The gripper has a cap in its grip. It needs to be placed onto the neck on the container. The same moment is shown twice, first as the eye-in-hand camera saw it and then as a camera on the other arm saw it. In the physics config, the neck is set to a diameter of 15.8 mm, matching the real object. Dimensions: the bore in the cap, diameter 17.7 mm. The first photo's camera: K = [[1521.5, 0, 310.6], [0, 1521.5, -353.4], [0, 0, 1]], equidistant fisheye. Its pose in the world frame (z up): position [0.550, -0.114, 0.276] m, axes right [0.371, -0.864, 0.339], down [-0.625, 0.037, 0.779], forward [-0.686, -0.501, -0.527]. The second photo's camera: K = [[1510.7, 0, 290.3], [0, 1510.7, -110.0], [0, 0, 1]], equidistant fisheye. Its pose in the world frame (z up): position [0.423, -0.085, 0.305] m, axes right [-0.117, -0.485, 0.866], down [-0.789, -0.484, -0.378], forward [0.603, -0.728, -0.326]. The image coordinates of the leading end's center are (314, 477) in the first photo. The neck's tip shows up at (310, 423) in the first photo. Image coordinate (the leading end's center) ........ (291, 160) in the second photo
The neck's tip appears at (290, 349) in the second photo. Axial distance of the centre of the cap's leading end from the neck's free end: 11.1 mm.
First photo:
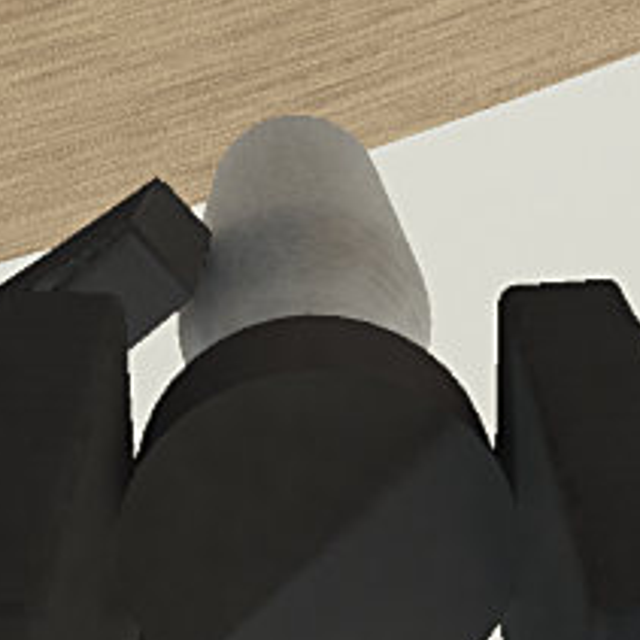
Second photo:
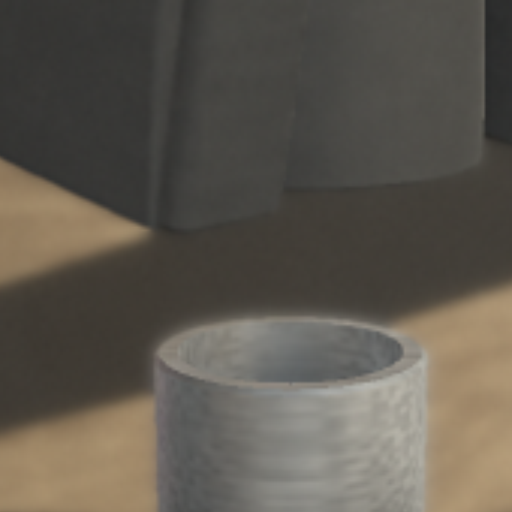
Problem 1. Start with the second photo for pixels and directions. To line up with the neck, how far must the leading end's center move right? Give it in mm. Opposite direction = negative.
0.0
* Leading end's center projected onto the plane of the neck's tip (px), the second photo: (291, 349)
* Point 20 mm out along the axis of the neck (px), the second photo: (290, 3)
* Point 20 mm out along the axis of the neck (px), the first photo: (317, 528)

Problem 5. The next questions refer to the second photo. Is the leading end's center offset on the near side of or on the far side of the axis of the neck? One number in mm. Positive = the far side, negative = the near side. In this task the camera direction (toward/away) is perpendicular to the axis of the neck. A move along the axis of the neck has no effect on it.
0.0

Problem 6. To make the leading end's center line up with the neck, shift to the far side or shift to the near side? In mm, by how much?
0.0 mm
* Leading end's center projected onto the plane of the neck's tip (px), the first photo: (310, 423)
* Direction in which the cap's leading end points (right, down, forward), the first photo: [-0.02, 0.20, 0.98]
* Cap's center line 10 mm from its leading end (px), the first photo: (317, 536)
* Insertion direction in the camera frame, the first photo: [-0.02, 0.20, 0.98]
